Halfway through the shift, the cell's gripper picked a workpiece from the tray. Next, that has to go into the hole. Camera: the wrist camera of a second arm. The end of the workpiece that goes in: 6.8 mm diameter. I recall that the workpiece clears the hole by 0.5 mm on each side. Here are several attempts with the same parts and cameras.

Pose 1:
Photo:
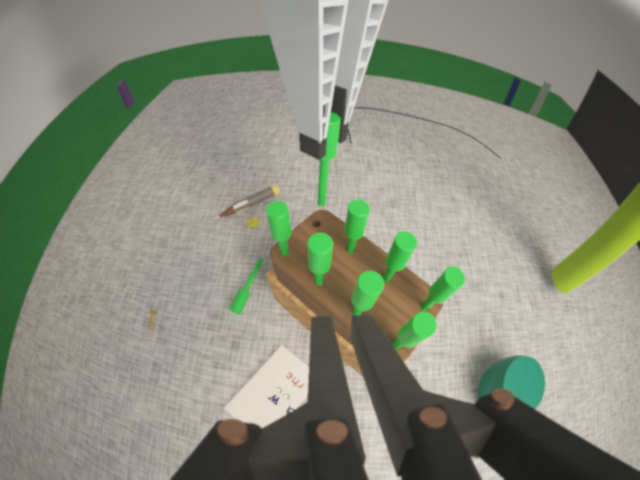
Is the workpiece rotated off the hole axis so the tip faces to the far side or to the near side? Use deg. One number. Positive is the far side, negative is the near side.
-2
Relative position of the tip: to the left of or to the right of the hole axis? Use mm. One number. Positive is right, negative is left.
3.9
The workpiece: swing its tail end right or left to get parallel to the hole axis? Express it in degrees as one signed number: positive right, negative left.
-1
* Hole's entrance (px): (316, 223)
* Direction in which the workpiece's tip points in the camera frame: [-0.05, 0.57, 0.82]
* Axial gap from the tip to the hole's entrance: 28.5 mm

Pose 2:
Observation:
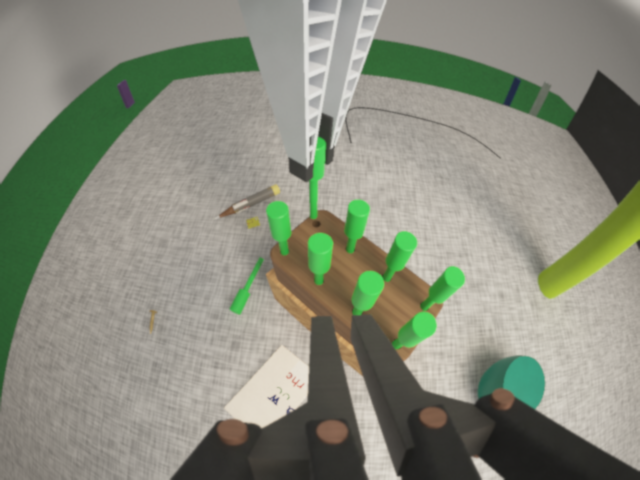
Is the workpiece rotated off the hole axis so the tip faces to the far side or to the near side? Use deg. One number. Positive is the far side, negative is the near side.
0
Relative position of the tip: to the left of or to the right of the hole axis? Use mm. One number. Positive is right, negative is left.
-2.4
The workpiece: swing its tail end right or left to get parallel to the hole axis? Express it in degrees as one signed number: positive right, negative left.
0
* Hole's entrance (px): (316, 223)
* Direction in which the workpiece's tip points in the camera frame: [-0.02, 0.55, 0.84]
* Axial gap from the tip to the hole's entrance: 9.8 mm

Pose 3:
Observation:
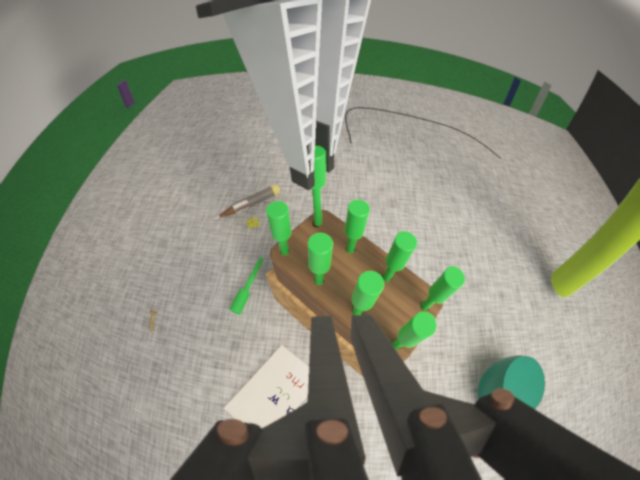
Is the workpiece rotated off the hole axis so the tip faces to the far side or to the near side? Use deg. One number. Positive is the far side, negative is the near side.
-1
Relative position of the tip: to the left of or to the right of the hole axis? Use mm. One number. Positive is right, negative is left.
1.7
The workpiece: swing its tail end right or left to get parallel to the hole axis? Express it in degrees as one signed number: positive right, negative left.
3
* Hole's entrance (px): (316, 223)
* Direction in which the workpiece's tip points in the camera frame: [0.03, 0.56, 0.83]
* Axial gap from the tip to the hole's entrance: 2.7 mm

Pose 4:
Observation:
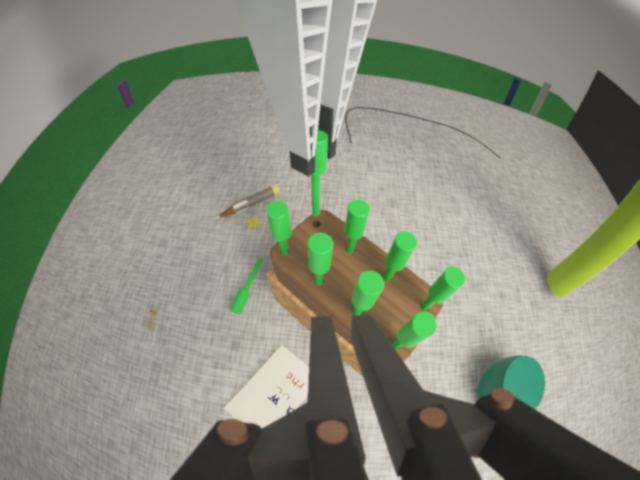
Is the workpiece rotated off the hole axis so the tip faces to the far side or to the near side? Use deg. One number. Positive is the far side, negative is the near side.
0
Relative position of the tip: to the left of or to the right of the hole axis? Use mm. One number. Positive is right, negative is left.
-0.4
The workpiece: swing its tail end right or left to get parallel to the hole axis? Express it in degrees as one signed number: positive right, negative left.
1
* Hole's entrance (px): (316, 223)
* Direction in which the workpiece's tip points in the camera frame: [-0.01, 0.55, 0.83]
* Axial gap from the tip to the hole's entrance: 15.0 mm

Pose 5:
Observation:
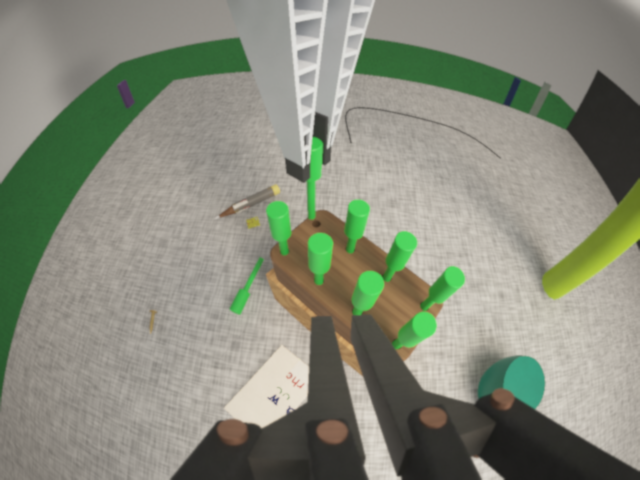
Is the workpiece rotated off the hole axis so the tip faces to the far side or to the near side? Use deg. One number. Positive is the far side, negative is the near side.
0
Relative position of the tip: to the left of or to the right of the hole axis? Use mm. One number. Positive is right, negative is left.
-4.2
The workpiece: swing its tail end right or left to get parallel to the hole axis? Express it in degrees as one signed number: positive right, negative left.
0
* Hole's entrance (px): (316, 223)
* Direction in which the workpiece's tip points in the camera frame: [-0.02, 0.54, 0.84]
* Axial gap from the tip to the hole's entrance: 9.7 mm

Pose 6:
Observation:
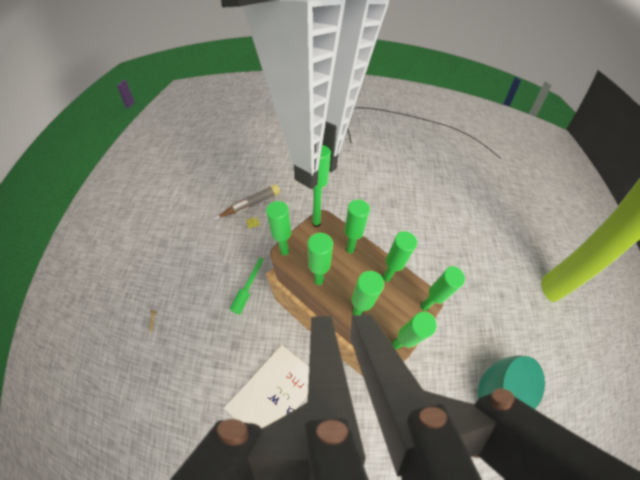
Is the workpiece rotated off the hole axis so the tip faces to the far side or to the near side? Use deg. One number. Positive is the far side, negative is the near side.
-1
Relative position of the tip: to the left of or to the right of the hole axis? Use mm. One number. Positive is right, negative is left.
0.1
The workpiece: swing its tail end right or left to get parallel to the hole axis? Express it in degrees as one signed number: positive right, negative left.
-1
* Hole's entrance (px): (316, 223)
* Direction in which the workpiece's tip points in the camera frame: [-0.03, 0.56, 0.83]
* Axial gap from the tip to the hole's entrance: 2.7 mm

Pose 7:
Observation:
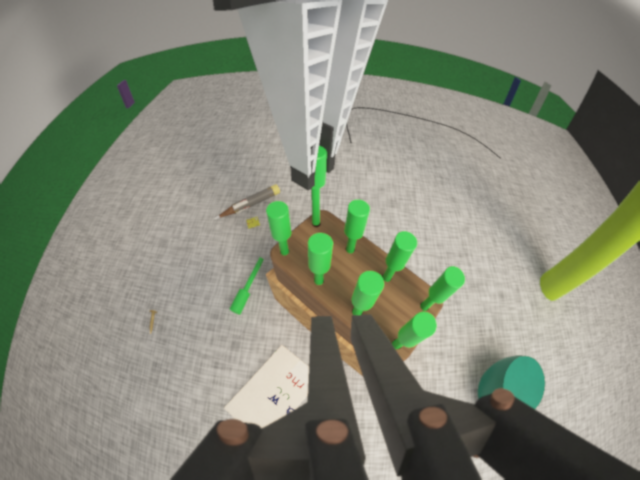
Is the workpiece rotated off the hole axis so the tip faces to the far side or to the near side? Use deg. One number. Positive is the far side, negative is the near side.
0
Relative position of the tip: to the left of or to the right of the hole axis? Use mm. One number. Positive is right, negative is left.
-0.3
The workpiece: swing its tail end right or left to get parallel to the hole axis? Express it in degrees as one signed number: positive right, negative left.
1
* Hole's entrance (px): (316, 223)
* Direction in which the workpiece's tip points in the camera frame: [0.00, 0.55, 0.83]
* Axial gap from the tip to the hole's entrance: 3.0 mm

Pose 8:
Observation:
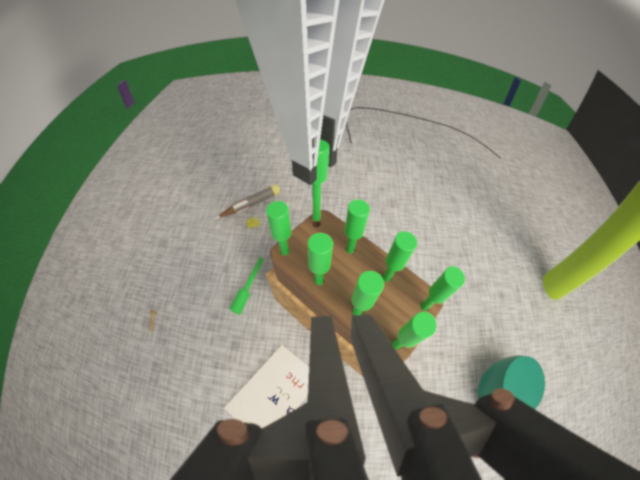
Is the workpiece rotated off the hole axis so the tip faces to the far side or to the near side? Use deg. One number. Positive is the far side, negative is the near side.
0
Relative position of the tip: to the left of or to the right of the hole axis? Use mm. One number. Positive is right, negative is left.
0.0
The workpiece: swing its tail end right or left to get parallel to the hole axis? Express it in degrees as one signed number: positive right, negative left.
0
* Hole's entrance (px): (316, 223)
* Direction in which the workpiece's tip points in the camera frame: [-0.02, 0.55, 0.84]
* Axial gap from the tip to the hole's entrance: 8.1 mm
